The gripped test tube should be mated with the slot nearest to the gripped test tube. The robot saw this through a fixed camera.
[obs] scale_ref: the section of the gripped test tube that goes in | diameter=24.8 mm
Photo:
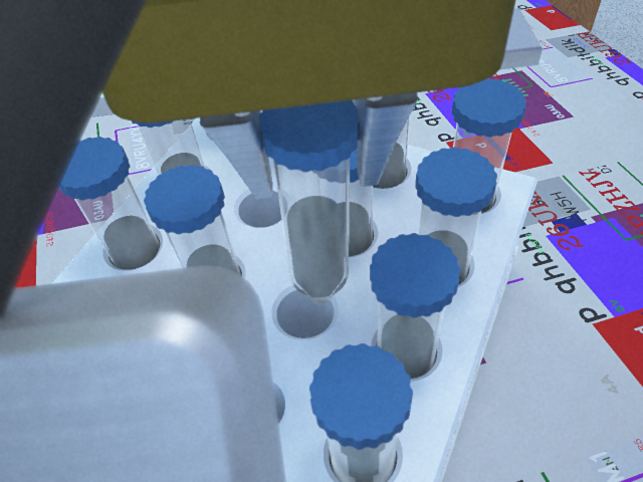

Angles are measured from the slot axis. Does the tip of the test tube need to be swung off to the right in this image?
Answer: Yes.

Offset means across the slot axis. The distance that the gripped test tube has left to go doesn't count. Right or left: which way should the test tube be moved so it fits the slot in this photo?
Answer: left

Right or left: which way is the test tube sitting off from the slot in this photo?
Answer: right

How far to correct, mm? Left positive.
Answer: 8 mm

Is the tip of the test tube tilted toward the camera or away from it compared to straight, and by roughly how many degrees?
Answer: Away from the camera, 2°

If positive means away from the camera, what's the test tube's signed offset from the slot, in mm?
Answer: +2 mm

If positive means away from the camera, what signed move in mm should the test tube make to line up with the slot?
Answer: -2 mm
